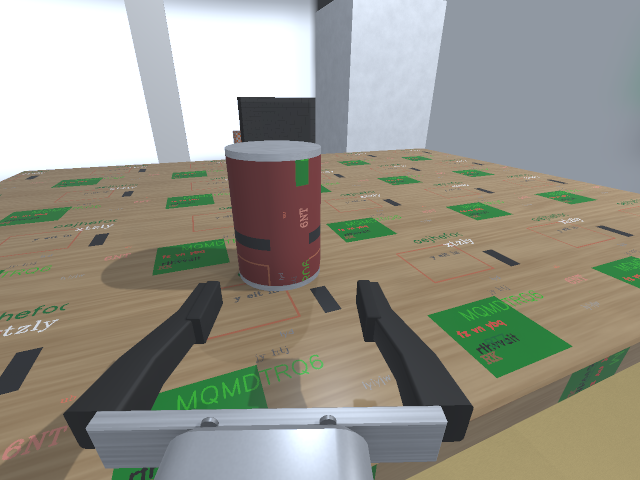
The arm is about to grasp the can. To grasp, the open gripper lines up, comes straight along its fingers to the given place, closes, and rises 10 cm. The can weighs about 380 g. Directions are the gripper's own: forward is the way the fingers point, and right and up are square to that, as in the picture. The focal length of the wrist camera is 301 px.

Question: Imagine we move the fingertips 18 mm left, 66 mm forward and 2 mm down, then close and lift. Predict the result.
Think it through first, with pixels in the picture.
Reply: Open fingertips: (222, 243) and (320, 242)
Their height above the table: 46 mm
Way in: clear.
Between the pads: nothing. They close 5 mm short of it.
Answer: The fingers miss it, and close on air.

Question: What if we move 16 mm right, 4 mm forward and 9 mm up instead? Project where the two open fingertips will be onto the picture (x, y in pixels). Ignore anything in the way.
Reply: (251, 273) and (386, 272)

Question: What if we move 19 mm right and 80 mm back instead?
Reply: (213, 446) and (453, 441)

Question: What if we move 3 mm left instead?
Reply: (216, 292) and (351, 291)

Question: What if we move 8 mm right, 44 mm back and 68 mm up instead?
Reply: (182, 193) and (412, 193)
